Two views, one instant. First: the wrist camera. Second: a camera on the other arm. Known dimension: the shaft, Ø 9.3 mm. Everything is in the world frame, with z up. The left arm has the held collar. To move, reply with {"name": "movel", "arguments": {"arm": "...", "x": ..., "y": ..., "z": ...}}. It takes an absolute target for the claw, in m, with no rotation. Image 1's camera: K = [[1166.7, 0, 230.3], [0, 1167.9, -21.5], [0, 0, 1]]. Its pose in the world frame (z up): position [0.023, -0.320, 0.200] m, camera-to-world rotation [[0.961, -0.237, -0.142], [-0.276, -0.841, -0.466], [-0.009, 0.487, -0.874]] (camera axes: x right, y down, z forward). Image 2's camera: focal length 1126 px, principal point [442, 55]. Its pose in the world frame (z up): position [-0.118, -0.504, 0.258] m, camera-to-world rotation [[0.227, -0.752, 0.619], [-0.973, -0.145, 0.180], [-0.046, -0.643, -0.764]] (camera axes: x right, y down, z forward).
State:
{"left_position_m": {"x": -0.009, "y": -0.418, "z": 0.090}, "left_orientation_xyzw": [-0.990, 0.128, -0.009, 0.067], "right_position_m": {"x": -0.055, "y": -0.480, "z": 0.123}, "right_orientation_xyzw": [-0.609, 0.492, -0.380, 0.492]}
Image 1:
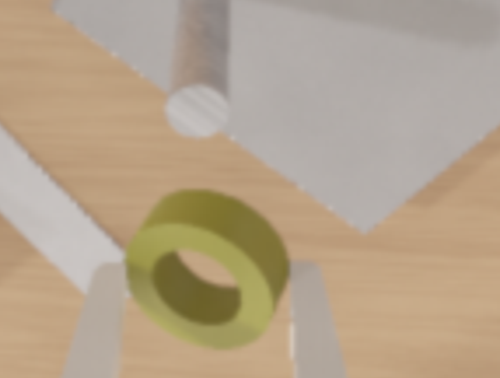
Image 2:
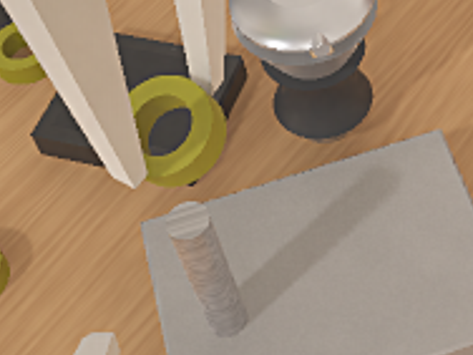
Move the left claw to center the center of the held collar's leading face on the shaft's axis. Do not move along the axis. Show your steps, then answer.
Now at {"x": -0.009, "y": -0.418, "z": 0.090}
Move by {"x": -0.003, "y": 0.003, "z": 0.000}
x: -0.009 - 0.003 = -0.012
y: -0.418 + 0.003 = -0.415
z: 0.090 + 0.000 = 0.090
Answer: {"name": "movel", "arguments": {"arm": "left", "x": -0.012, "y": -0.415, "z": 0.090}}

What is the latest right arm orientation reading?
[-0.609, 0.492, -0.380, 0.492]

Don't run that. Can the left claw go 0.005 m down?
{"name": "movel", "arguments": {"arm": "left", "x": -0.009, "y": -0.418, "z": 0.085}}
